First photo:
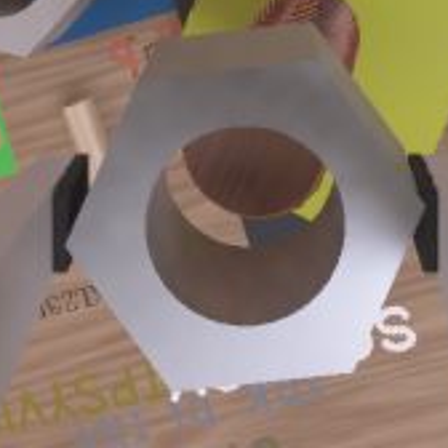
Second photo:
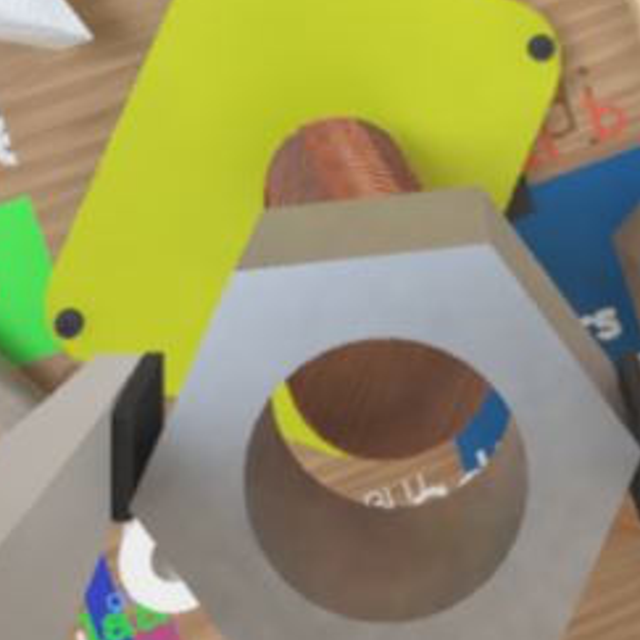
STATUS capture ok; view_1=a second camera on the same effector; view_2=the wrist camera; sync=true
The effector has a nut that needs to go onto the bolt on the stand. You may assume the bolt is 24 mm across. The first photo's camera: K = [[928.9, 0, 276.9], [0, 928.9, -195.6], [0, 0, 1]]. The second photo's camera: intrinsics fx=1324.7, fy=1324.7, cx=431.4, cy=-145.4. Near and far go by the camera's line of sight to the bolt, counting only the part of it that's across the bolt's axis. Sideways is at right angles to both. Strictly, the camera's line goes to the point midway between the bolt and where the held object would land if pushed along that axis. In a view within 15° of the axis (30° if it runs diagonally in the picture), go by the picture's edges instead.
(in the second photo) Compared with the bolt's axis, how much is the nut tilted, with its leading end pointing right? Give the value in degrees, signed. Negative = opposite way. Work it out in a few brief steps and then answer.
Leading end at (392, 385)
20 mm back along its center line: (386, 478)
If it were straight, that would be at (422, 479)
The difference has a component of 34.4 px left
At about 11.78 px/mm, that's 34.4 / 11.78 = 2.9 mm
Its back end leans asin(2.9 / 20) = 8° that way, so its leading end points right
Answer: 8
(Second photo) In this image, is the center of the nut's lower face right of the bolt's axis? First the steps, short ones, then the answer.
Leading end at (392, 385), bolt at (392, 357)
Gap along the axis ≈ 7.2 mm
Pushed straight on, it lands at (384, 357)
Its miss has a component of 8.4 px left
Scale that way ≈ 9.49 px/mm
Offset = 8.4 / 9.49 = 0.9 mm
Answer: no
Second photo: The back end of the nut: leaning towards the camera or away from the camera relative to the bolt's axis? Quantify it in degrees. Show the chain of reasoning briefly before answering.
Leading end at (392, 385)
20 mm back along its center line: (386, 478)
If it were straight, that would be at (422, 479)
The difference has a component of 13.0 px towards the camera
At about 11.29 px/mm, that's 13.0 / 11.29 = 1.2 mm
Its back end leans asin(1.2 / 20) = 3° that way, so its leading end points away from the camera
Answer: 3° towards
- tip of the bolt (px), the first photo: (253, 144)
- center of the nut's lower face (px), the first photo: (250, 162)
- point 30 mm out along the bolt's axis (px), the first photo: (207, 231)
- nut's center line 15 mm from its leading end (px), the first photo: (246, 207)
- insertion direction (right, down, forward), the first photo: [0.16, 0.01, 0.99]
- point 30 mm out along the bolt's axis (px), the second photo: (438, 494)
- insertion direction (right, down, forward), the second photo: [-0.16, -0.01, 0.99]
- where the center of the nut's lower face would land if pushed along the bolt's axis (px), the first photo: (258, 144)
